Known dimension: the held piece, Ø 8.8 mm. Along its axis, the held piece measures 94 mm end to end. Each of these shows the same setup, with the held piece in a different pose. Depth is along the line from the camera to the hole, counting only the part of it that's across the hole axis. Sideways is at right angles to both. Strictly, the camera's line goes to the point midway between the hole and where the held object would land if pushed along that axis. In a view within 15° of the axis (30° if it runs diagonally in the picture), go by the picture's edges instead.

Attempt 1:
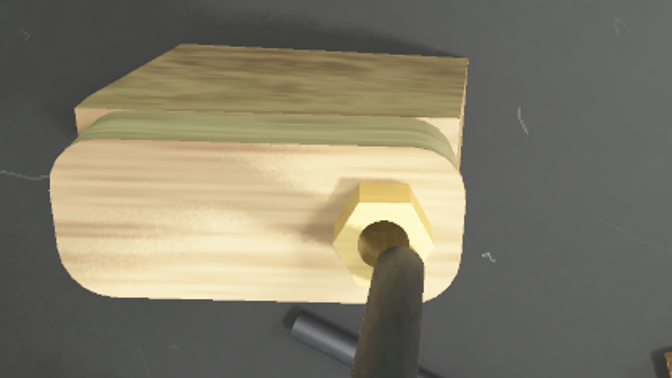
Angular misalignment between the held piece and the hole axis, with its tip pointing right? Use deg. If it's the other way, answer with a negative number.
4
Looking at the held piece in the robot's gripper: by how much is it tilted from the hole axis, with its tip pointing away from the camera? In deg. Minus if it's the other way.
3
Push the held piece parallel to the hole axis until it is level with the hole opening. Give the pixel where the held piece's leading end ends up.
(398, 264)

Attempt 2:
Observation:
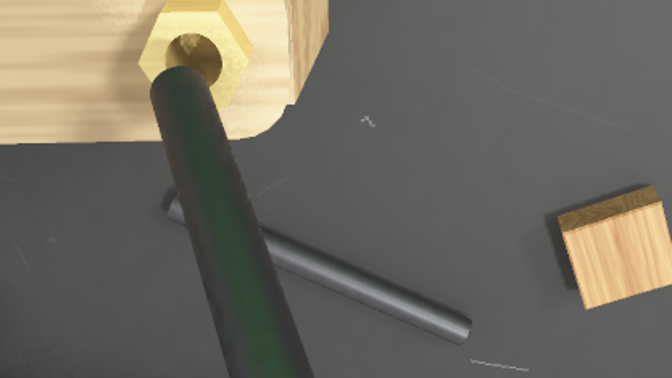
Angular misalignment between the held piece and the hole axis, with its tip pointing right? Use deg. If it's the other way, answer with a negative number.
-20
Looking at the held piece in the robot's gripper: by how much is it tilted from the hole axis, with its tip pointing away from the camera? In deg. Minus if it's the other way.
-8
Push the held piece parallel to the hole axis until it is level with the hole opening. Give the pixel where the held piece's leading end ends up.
(189, 71)

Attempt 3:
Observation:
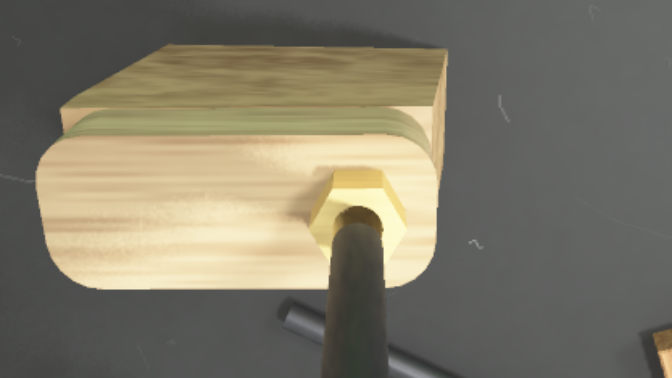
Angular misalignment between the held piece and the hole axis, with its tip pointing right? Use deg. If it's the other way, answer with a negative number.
0
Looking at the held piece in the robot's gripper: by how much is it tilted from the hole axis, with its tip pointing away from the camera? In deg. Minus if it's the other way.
0
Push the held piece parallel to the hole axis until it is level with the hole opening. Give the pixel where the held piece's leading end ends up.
(357, 230)

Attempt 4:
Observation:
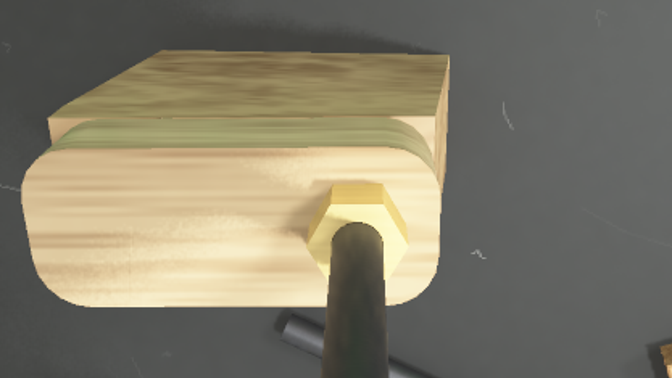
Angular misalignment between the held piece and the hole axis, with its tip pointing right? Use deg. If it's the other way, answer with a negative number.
0
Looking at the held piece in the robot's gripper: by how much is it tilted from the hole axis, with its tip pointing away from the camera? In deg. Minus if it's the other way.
0
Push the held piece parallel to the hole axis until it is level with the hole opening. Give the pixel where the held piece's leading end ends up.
(357, 247)

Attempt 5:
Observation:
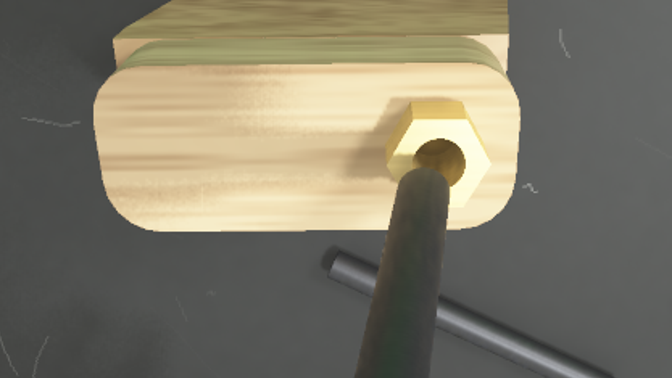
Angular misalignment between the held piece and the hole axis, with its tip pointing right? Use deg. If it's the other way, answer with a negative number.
8
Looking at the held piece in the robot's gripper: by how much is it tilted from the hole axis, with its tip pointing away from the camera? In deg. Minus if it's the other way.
-3
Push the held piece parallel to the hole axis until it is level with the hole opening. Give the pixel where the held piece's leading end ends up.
(421, 181)
